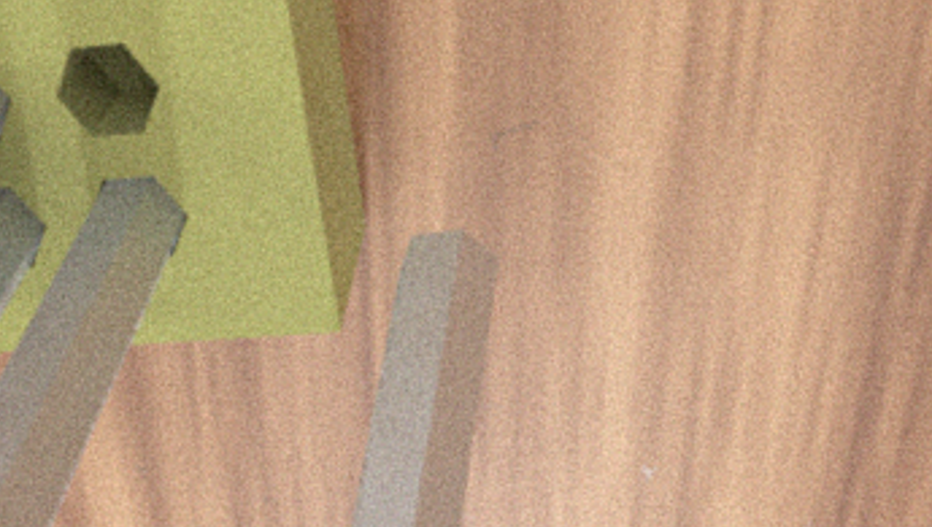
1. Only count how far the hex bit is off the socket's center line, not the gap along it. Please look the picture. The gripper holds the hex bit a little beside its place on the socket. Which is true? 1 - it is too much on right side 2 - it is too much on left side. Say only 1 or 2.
1
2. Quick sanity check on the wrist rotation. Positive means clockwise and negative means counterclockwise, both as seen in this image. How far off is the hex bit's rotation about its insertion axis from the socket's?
-8°
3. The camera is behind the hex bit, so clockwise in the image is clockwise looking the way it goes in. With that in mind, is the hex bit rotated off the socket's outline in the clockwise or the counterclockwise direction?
It's rotated off in the counterclockwise direction.
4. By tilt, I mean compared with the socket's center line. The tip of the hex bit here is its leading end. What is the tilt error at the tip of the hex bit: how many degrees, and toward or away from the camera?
18° toward the camera
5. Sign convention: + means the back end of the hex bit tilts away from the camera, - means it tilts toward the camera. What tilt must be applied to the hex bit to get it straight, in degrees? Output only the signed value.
-18
